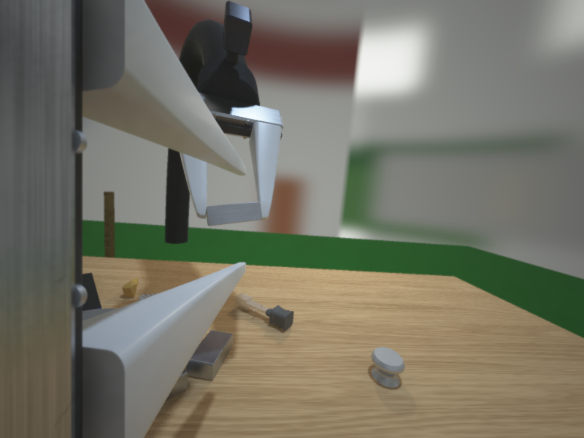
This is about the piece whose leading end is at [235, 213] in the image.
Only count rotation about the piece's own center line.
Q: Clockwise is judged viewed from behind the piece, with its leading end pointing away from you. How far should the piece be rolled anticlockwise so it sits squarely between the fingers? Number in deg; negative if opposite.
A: 8
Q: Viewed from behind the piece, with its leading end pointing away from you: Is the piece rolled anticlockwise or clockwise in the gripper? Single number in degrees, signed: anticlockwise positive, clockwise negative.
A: -8
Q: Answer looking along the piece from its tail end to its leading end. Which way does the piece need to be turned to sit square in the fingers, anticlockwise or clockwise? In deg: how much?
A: Anticlockwise, 8 deg
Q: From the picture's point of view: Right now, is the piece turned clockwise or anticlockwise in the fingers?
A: Anticlockwise
